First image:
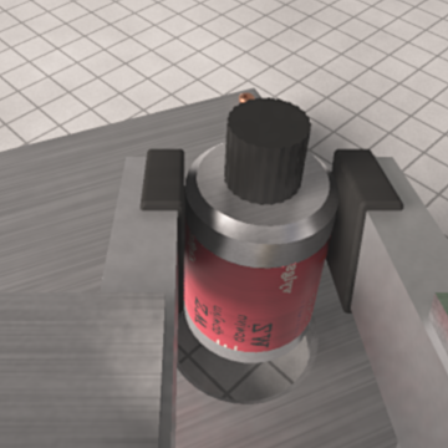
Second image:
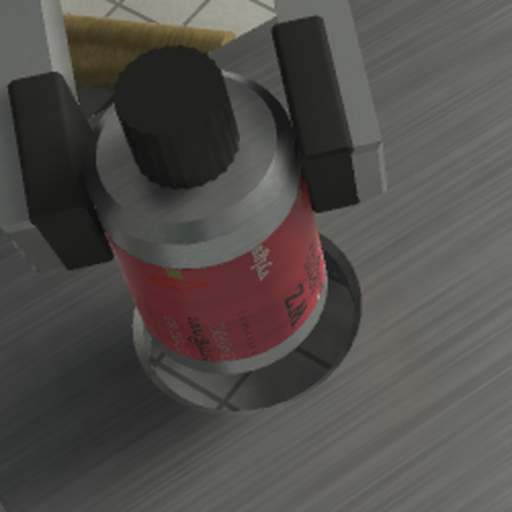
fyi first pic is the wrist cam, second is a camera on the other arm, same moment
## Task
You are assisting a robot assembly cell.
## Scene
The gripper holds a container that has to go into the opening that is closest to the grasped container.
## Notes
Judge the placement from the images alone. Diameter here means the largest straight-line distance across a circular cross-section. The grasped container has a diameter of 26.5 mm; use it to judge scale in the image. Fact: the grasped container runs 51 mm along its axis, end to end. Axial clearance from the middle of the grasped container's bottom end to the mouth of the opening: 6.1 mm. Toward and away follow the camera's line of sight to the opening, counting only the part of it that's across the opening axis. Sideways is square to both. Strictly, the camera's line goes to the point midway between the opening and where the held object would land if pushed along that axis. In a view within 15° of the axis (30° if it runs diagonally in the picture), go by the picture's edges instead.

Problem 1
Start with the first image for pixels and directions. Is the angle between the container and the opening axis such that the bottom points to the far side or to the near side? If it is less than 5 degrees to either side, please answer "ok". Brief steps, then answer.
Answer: Bottom at (246, 312)
50 mm back along its center line: (268, 127)
If it were straight, that would be at (269, 136)
The difference has a component of 9.9 px to the far side
At about 4.17 px/mm, that's 9.9 / 4.17 = 2.4 mm
Its top leans asin(2.4 / 50) = 3° that way, so its bottom points to the near side
Answer: ok
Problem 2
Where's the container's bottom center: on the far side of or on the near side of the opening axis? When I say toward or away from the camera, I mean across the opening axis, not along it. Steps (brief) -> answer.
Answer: The first image: bottom at (246, 312), opening at (241, 330)
The second image: bottom at (236, 296), opening at (247, 312)
Let g be the gap along the axis, d the offset away from the first image's camera, and s the offset to the right in the first image
s ≈ 0.6 mm
In the first image it looks 3.9 mm out along the axis: 0.51 g + 0.86 d = 3.9
In the second image it looks 2.6 mm out along the axis: 0.54 g - 0.81 d + 0.22 s = 2.6
Solving: g = 6.0 mm, d = 1.0 mm
Answer: Far side
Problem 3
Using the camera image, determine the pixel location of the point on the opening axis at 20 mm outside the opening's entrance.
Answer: (248, 277)
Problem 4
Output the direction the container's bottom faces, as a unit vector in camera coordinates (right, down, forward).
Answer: [0.00, 0.74, 0.67]
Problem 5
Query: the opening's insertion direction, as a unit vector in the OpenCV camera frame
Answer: [0.00, 0.71, 0.71]
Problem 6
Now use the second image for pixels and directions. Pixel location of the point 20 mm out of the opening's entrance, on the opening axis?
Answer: (224, 237)
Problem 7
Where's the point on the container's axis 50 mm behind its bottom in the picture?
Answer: (170, 94)
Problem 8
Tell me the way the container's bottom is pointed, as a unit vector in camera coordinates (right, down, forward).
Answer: [0.01, 0.58, 0.82]
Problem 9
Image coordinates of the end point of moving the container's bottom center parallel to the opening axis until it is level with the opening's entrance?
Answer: (243, 318)
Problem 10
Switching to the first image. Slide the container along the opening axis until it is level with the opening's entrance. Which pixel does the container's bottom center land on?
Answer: (244, 326)
